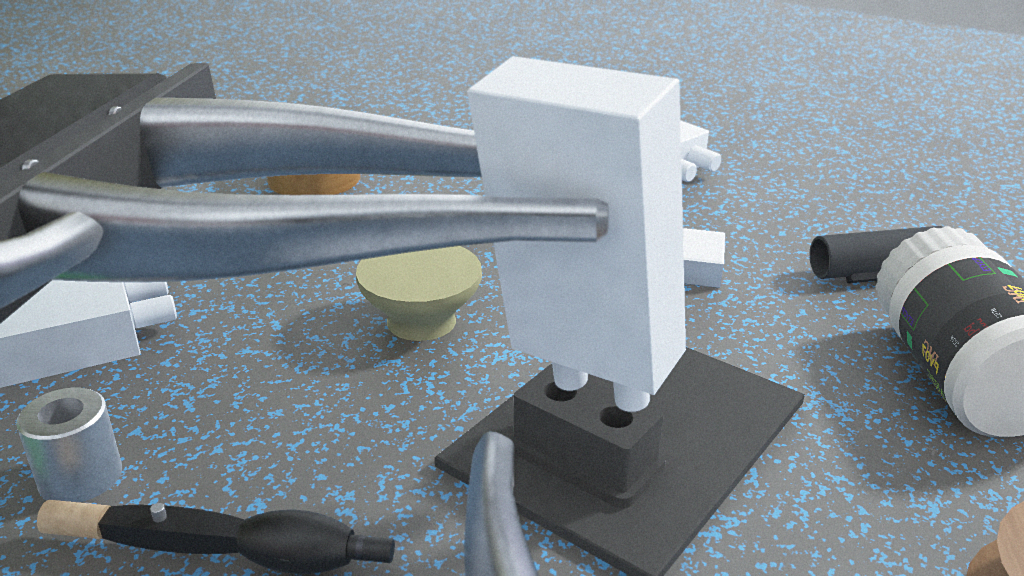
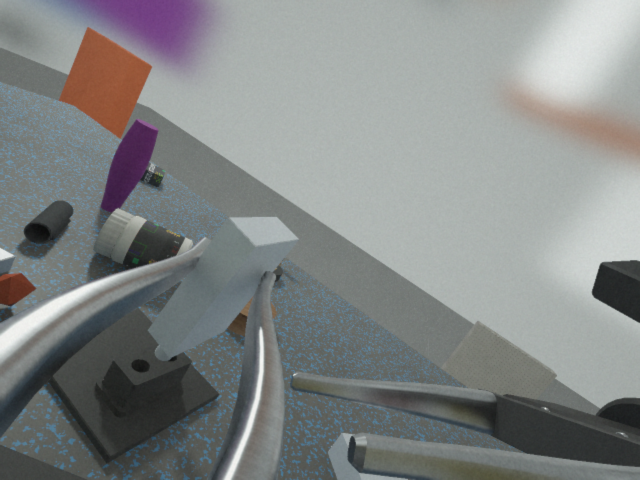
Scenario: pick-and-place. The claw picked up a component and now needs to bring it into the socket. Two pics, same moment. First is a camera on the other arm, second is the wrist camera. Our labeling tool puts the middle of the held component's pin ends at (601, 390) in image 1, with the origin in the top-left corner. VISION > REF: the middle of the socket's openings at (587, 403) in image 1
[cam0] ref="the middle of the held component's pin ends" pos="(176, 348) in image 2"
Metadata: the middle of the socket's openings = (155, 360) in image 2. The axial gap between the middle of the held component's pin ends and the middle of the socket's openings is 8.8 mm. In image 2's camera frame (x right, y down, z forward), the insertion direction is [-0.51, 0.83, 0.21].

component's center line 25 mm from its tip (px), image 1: (593, 311)
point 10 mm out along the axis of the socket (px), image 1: (589, 372)
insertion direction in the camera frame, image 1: [-0.01, 0.86, 0.51]
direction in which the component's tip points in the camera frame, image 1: [0.13, 0.79, 0.60]
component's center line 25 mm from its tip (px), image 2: (201, 315)
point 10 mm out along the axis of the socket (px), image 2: (164, 345)
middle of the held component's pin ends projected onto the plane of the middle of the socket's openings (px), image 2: (168, 361)
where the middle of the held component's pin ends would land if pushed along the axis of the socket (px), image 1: (599, 418)
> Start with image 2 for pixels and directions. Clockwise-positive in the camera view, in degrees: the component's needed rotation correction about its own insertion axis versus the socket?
4°
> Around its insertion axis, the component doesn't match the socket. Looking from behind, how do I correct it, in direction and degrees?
Clockwise by 4°
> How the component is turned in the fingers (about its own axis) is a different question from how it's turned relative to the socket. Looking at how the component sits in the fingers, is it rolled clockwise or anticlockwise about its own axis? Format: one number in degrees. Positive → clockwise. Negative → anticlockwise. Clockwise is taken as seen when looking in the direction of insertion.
25
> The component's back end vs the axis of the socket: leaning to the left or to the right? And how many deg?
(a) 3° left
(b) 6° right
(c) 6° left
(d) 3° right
b
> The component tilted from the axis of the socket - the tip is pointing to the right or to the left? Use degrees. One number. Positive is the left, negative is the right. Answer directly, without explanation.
6
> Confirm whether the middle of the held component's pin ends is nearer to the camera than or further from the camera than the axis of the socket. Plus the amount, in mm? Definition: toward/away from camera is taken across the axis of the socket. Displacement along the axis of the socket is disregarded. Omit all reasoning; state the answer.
2.8 mm further
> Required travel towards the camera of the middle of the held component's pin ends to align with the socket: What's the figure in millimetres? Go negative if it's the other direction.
2.8
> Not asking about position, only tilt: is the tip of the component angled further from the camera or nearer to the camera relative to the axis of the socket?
further
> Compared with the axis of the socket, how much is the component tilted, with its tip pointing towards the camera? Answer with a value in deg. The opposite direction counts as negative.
-8
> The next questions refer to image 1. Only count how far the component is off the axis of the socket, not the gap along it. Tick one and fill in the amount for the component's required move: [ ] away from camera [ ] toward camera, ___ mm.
Away from camera, 5.7 mm
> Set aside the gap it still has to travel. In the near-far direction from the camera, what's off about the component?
It's too near the camera.
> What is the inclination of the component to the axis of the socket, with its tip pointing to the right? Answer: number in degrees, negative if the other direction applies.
7
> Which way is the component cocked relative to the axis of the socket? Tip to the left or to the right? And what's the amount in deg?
7° right
